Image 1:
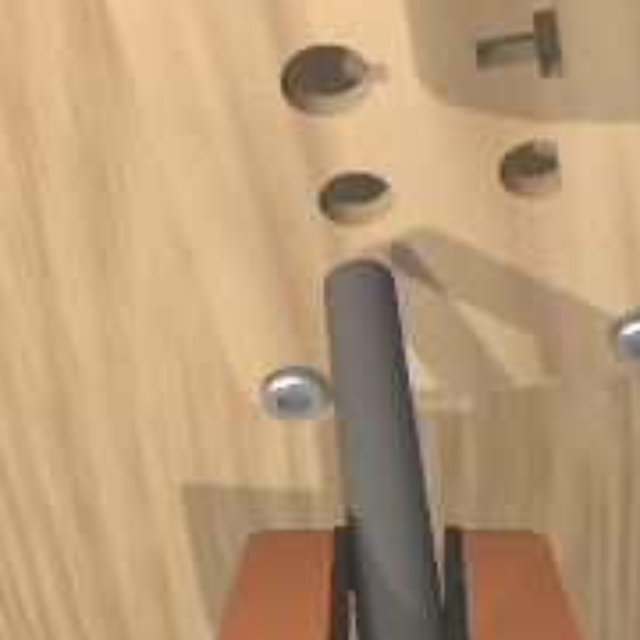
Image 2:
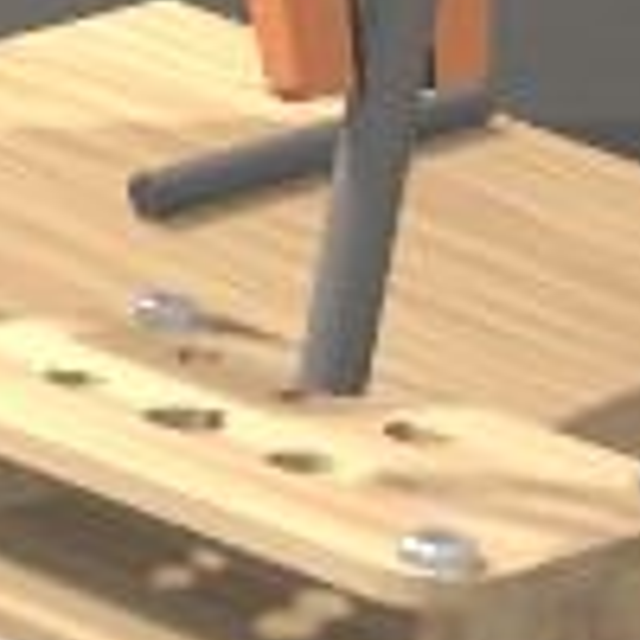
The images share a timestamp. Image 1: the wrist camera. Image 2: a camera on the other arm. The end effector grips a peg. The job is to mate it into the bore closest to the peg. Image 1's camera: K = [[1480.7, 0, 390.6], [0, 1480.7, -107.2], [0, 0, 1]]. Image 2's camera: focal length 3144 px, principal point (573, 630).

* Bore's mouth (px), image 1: (356, 200)
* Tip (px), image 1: (358, 284)
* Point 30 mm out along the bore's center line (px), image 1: (369, 484)
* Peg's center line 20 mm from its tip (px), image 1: (383, 483)
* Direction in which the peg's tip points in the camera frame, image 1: [-0.11, -0.54, 0.83]
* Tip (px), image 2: (332, 386)
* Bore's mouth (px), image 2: (304, 461)
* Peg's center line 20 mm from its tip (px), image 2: (372, 163)
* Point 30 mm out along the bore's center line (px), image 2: (342, 130)
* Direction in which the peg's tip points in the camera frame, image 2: [-0.20, 0.93, 0.31]
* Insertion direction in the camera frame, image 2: [-0.14, 0.93, 0.34]
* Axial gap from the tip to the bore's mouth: 7.8 mm
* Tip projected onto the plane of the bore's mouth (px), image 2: (322, 470)
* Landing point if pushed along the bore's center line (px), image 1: (355, 220)
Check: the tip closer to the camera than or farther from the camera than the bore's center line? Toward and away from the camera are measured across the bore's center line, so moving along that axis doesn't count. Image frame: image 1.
Farther
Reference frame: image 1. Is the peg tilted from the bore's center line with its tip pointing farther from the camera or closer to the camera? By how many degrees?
1° closer
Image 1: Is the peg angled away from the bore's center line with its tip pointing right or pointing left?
Left
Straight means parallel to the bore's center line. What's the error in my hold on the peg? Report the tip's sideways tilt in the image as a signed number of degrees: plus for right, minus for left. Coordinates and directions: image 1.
-3°
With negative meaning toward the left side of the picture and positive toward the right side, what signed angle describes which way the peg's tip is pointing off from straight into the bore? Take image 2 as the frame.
-3°
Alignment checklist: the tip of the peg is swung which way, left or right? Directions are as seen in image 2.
left
